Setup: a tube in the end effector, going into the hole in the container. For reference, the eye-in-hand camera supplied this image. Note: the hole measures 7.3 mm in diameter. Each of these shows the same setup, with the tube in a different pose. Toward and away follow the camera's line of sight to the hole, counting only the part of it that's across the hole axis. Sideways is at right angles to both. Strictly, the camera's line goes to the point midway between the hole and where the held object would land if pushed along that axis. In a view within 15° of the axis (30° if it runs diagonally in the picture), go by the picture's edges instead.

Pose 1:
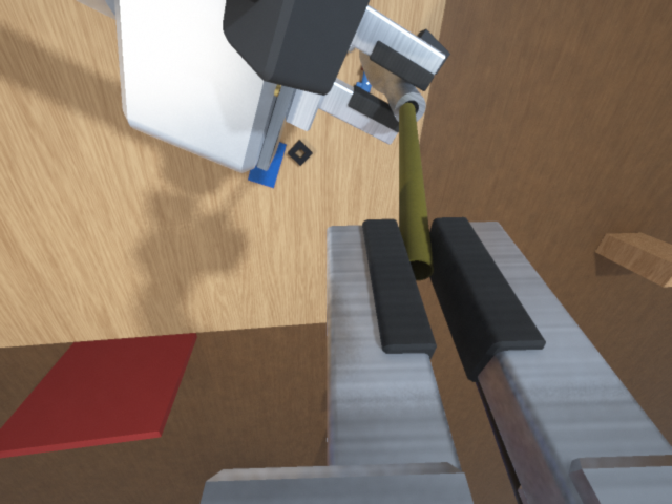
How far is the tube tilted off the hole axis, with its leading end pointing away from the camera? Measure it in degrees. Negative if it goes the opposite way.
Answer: +7
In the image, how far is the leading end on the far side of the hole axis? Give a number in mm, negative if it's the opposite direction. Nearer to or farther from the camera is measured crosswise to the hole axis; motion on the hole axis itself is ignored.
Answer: -1
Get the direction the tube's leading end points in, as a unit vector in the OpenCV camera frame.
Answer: [0.16, -0.70, 0.69]

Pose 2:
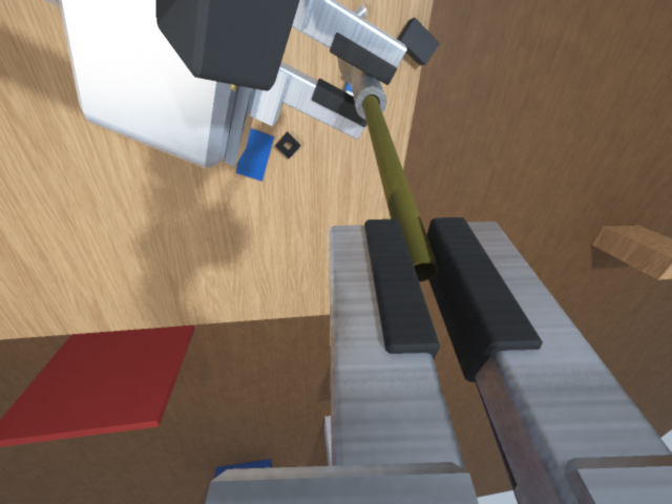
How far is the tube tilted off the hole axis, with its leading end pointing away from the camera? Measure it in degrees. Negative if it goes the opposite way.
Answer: 0
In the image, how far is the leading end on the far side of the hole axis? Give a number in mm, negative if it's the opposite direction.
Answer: 0
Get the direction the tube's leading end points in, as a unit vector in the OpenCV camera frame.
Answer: [-0.02, -0.73, 0.68]

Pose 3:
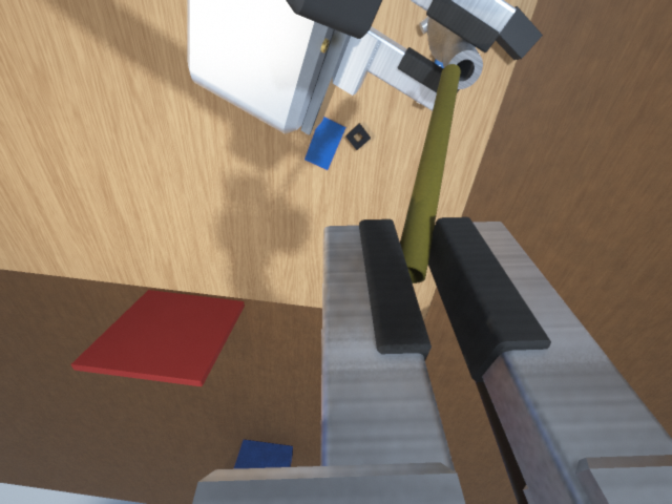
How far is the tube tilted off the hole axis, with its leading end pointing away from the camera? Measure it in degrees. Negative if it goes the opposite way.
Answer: -4
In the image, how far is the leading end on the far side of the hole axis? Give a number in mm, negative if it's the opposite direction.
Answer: -3
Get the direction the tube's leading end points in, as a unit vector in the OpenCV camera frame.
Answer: [0.32, -0.79, 0.52]

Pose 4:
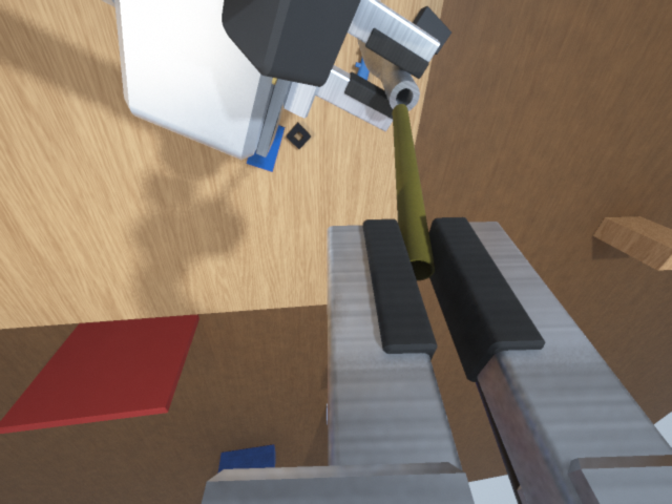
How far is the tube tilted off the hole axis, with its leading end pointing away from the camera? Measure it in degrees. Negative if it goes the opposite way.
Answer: +8
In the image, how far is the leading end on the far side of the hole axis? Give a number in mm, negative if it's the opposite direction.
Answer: 0
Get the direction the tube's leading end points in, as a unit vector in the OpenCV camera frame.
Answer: [0.13, -0.70, 0.70]

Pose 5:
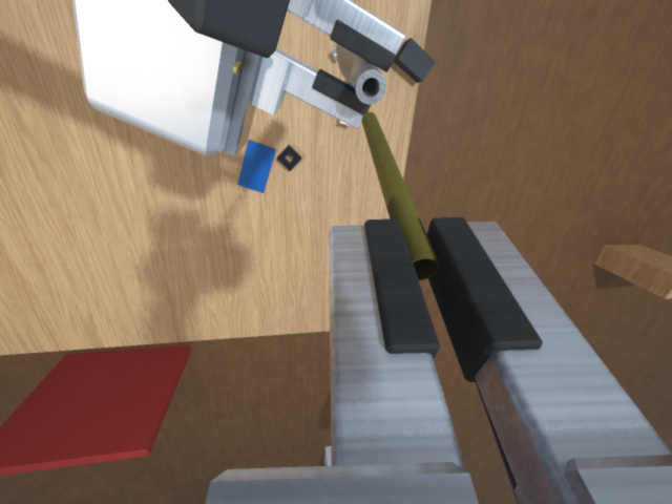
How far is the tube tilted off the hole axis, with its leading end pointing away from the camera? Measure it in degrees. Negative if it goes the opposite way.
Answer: 0
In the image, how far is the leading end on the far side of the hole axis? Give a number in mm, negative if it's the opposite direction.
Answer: +9
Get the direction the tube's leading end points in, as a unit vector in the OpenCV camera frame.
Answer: [-0.02, -0.67, 0.74]

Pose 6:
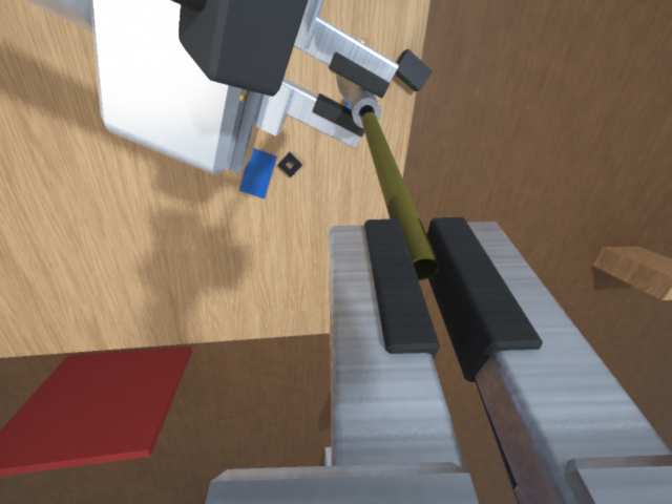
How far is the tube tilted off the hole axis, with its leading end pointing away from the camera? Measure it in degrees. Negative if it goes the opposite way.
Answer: 0
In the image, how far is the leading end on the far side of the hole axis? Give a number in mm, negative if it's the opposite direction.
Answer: 0
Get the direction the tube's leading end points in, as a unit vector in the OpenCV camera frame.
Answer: [-0.02, -0.67, 0.74]

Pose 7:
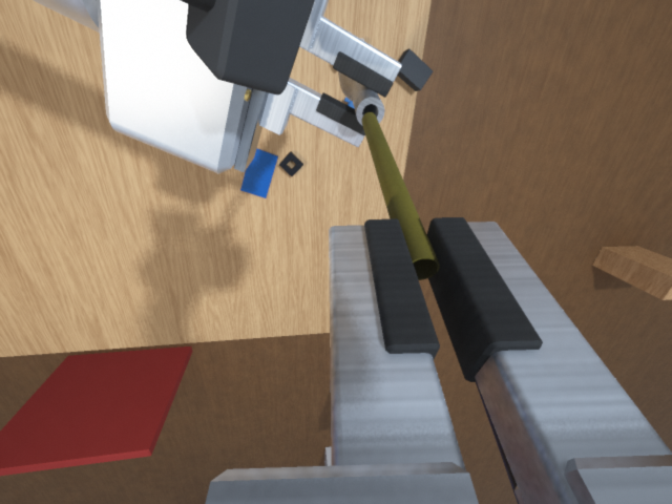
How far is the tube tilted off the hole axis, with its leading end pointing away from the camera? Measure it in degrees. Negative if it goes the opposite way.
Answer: 0
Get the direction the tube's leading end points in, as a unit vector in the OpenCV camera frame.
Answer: [-0.02, -0.67, 0.74]
